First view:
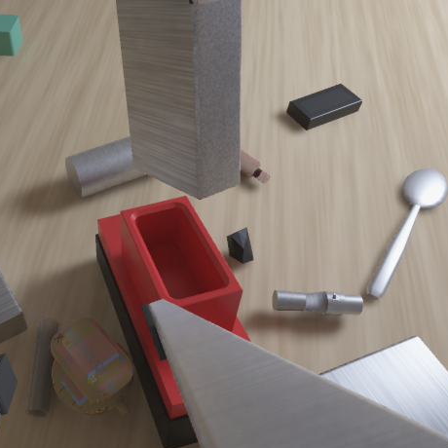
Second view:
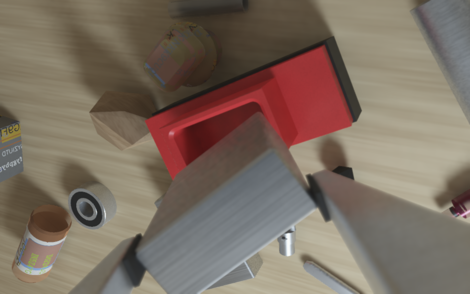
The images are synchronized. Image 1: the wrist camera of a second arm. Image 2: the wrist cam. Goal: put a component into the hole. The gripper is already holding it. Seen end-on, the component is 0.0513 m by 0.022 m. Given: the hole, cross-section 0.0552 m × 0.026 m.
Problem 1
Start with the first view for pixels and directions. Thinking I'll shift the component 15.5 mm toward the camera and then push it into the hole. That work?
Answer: Not yet. Swing the component's back end 7.7° right and 16.8° toward the camera, pivoting on its tip. Roll it 14.8° clockwise, as seen from its back end. Then make that move, and guide it straight in.

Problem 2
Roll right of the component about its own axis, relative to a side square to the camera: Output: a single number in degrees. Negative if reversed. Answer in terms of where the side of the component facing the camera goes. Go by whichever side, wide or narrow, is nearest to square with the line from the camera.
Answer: 35.7

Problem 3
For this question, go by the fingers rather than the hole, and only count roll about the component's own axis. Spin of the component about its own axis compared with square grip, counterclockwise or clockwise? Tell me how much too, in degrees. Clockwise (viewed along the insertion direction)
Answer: Counterclockwise, 17.7°
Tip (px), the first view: [183, 176]
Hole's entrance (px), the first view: [176, 247]
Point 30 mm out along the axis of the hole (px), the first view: [181, 200]
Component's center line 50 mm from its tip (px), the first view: [176, 58]
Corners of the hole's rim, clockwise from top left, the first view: [132, 214], [180, 203], [227, 284], [172, 298]
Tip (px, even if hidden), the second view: [230, 161]
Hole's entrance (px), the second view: [220, 139]
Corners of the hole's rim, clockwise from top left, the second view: [169, 133], [256, 100], [275, 145], [188, 174]
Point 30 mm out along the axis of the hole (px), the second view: [200, 157]
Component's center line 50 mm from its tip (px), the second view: [227, 193]
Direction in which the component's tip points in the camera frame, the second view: [0.01, -0.20, 0.98]
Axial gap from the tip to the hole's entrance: 30.4 mm
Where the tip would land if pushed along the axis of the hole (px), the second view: [248, 142]
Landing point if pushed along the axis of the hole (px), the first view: [178, 223]
